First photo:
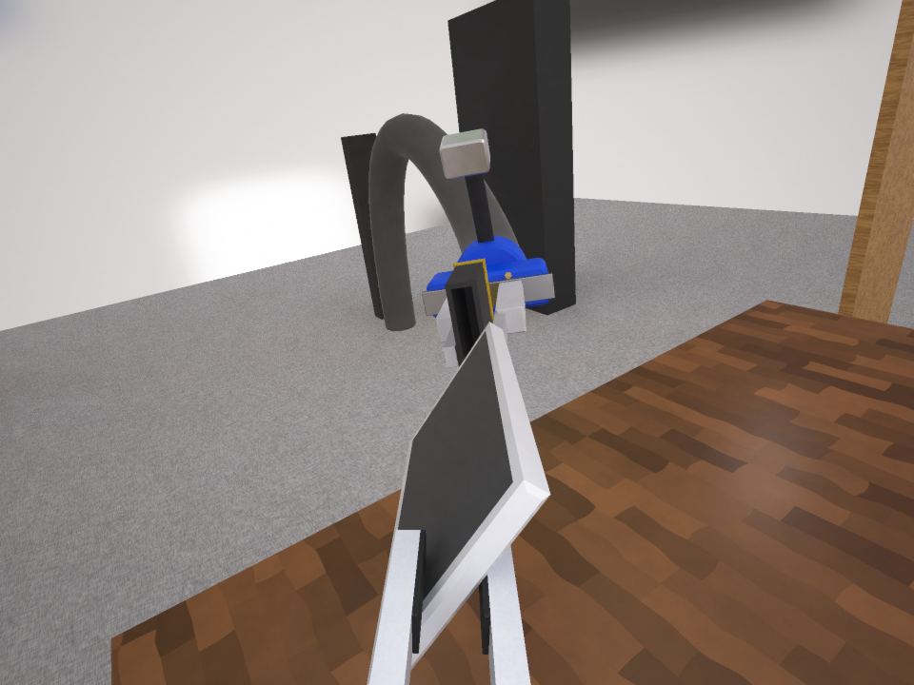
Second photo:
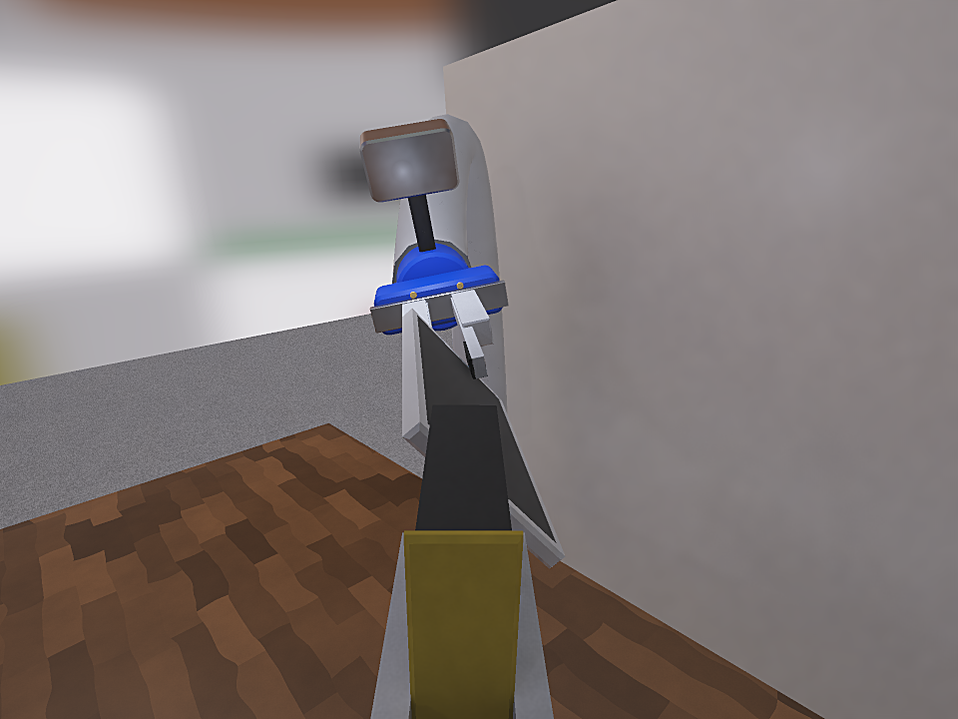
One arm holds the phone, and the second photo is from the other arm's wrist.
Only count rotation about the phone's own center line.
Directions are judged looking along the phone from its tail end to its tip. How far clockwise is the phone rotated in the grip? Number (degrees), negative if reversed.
+30.7

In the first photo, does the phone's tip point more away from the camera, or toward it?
away
